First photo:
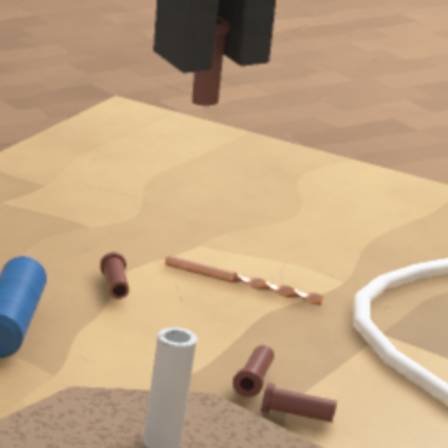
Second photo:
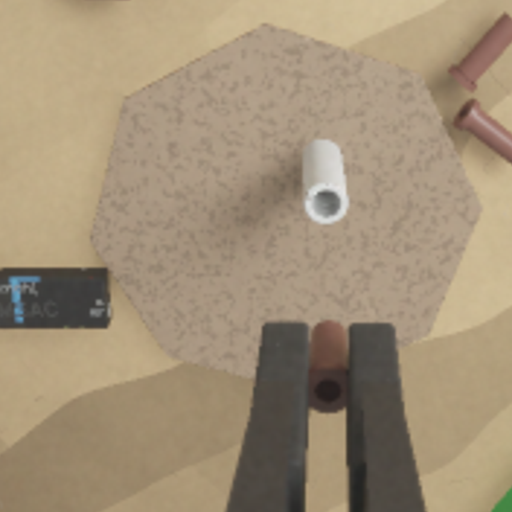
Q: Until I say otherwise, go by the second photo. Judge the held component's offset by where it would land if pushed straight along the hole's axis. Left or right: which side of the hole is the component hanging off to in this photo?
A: left

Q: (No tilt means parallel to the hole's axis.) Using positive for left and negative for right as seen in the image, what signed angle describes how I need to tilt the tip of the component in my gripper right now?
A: 2°
